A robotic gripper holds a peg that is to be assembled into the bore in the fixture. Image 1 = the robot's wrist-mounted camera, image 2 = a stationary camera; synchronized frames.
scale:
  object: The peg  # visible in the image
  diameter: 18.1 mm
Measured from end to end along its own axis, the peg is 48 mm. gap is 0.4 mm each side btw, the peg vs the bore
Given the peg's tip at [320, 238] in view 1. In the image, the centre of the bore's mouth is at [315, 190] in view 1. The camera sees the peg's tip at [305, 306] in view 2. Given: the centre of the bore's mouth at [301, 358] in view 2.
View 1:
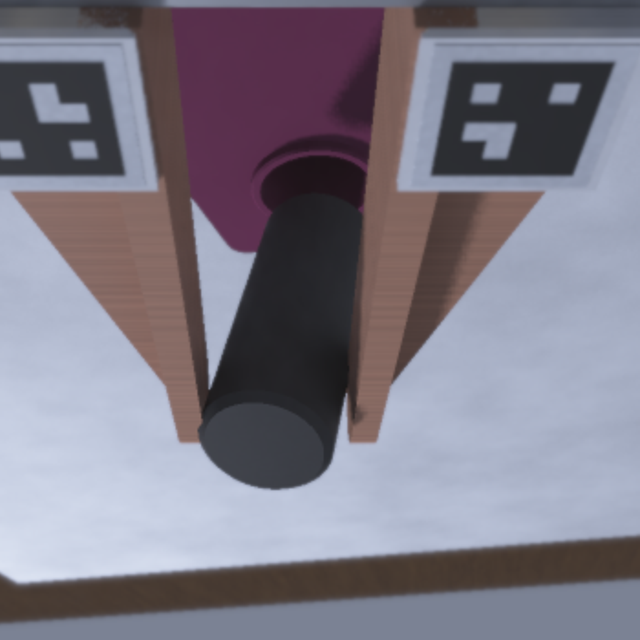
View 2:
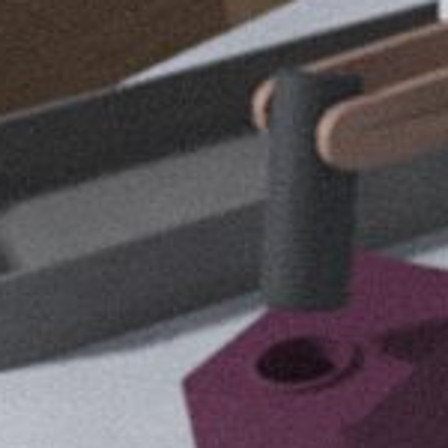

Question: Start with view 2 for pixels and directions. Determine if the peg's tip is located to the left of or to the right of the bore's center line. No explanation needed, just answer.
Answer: right

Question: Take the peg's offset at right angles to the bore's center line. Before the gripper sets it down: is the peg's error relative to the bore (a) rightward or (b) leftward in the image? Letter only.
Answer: a

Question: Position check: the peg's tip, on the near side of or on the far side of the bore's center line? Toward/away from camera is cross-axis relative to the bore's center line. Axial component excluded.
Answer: far side

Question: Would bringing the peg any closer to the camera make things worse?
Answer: No

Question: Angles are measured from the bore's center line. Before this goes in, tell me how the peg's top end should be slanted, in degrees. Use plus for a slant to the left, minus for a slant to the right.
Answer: +13°

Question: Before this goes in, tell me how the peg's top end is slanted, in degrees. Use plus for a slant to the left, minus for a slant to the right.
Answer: -13°

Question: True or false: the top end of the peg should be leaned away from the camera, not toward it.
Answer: False

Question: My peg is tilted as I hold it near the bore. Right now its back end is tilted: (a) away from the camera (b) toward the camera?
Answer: a

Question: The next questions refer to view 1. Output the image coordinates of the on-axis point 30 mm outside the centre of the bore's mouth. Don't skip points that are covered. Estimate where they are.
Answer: [323, 348]

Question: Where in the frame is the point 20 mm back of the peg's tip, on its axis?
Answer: [299, 314]

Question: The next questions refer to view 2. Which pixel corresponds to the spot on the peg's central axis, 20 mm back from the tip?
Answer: [311, 210]

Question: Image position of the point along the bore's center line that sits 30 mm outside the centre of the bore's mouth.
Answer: [278, 232]

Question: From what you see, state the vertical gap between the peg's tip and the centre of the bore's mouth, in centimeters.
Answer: 1.14 cm

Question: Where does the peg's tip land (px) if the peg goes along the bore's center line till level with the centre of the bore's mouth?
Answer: [313, 353]

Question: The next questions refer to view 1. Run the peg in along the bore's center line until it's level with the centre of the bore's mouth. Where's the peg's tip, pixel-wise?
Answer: [317, 180]

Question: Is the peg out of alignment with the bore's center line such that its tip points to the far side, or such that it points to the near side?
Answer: far side

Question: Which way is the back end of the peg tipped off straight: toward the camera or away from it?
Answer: The back end is tipped toward the camera.
